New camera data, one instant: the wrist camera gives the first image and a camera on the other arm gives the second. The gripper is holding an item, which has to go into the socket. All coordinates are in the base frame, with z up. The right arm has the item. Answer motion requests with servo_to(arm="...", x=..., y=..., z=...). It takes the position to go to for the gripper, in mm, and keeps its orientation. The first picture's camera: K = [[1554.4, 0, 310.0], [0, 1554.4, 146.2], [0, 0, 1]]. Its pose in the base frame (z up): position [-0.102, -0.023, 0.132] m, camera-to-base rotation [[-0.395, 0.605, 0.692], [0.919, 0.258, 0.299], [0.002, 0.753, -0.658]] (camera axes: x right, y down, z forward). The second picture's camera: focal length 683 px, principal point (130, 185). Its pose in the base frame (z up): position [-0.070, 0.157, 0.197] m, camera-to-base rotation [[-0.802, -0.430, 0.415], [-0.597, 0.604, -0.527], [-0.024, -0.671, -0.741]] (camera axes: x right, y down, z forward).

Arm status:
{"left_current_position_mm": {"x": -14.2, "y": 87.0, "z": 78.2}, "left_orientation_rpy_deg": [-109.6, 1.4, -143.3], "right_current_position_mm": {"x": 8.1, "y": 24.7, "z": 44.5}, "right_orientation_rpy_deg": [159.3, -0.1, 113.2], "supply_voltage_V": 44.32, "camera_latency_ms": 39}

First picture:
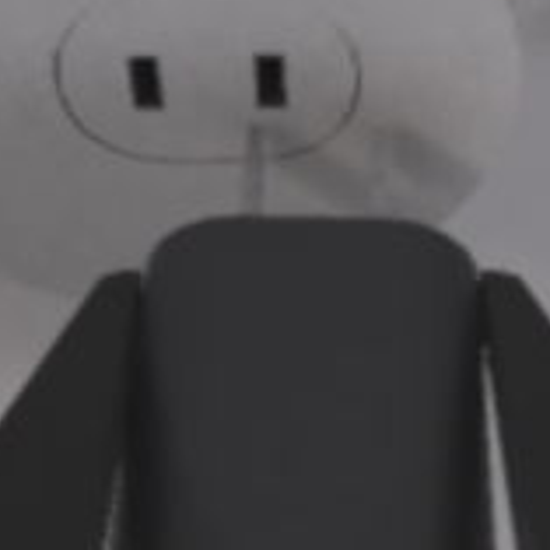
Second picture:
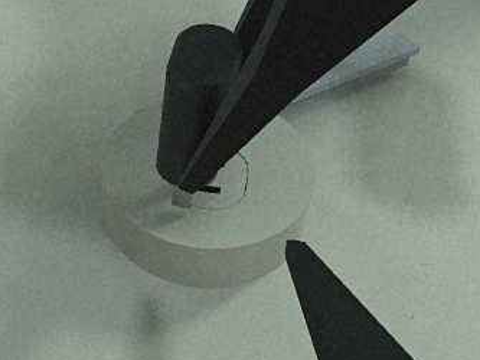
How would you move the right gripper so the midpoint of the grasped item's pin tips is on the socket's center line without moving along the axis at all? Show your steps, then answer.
Now at {"x": 8.1, "y": 24.7, "z": 44.5}
Move by {"x": -2.5, "y": -13.1, "z": 0.0}
x: 8.1 - 2.5 = 5.6
y: 24.7 - 13.1 = 11.6
z: 44.5 + 0.0 = 44.5
Answer: servo_to(arm="right", x=5.6, y=11.6, z=44.5)
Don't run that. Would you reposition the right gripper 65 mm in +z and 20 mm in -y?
servo_to(arm="right", x=8.1, y=4.7, z=109.5)
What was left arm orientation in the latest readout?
[-109.6, 1.4, -143.3]
